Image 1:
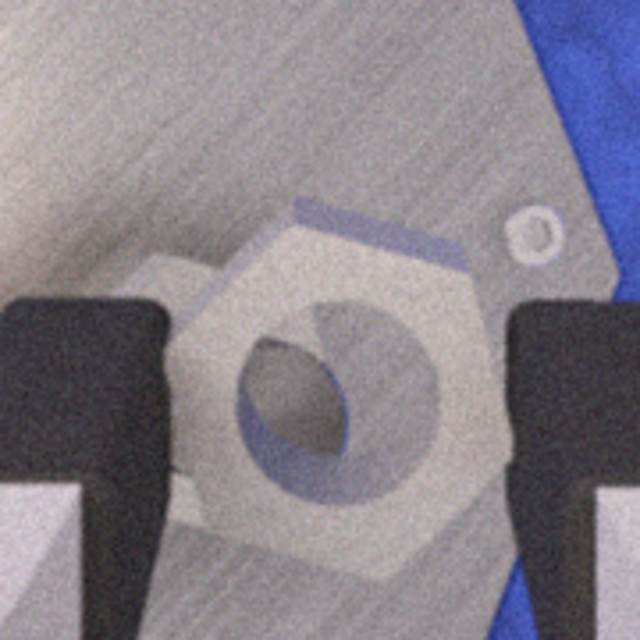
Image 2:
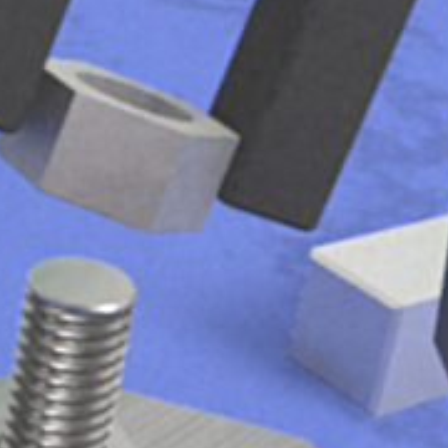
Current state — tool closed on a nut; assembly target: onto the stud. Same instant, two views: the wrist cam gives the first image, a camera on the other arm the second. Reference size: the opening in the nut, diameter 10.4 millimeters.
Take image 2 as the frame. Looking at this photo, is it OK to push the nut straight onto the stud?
No. Swing the nut's tail end 12° left and 13° to the near side, pivoting on its leading end. Move the nut 5 mm to the far side. Then push it straight on.
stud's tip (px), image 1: (270, 426)
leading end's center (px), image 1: (338, 361)
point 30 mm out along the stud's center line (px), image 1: (419, 500)
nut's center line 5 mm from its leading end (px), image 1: (338, 385)
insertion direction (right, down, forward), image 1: [-0.24, 0.16, 0.96]
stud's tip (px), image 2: (82, 281)
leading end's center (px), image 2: (95, 192)
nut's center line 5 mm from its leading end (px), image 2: (118, 136)
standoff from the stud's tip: 11 mm
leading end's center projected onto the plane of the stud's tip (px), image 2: (76, 305)
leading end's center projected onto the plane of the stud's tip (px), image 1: (291, 345)
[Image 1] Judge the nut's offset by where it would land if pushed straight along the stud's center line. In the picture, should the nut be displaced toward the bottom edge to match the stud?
Yes
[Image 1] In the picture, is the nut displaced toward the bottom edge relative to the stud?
No
